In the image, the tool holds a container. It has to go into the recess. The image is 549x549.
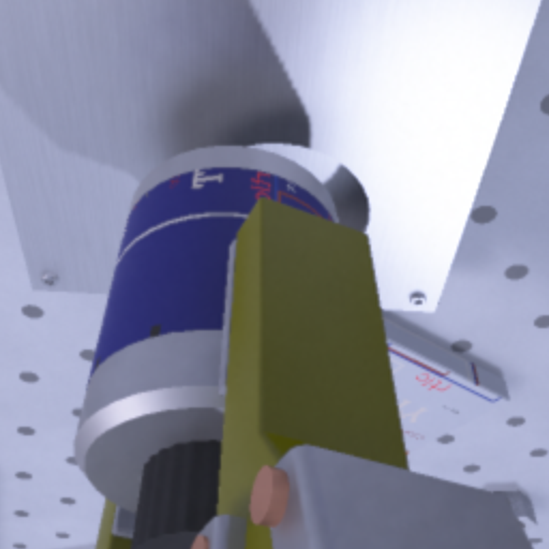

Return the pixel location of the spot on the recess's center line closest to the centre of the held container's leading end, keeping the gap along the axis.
[274, 255]
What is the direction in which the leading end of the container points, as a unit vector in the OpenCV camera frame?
[0.00, -0.64, 0.77]
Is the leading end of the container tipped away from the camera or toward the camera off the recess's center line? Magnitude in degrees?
0°
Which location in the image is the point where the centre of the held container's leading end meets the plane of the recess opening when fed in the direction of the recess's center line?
[238, 177]
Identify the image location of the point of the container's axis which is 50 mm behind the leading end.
[216, 452]
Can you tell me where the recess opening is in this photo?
[275, 216]
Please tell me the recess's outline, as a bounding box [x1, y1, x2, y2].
[181, 144, 370, 276]
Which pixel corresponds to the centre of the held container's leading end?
[234, 217]
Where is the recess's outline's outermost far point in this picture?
[270, 276]
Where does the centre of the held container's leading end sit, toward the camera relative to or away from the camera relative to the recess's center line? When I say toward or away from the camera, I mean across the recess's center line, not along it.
toward
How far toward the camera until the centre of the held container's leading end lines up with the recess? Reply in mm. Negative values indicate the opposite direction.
-11.5
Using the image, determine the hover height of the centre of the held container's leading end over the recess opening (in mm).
12.0 mm
